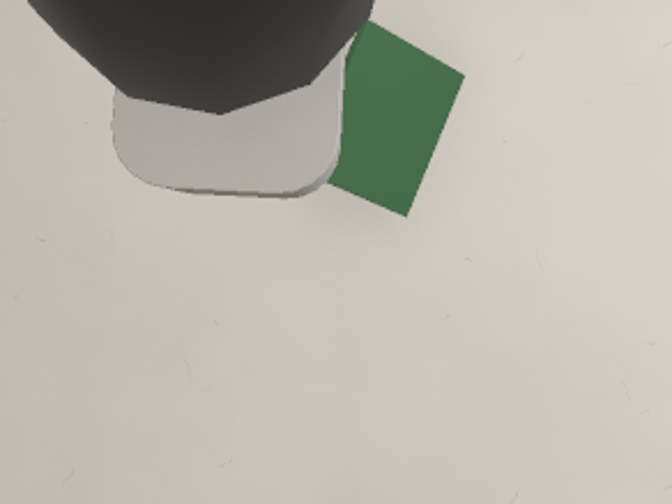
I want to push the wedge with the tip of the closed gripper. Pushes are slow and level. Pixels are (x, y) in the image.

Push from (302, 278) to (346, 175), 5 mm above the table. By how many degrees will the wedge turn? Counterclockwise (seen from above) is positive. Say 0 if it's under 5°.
0
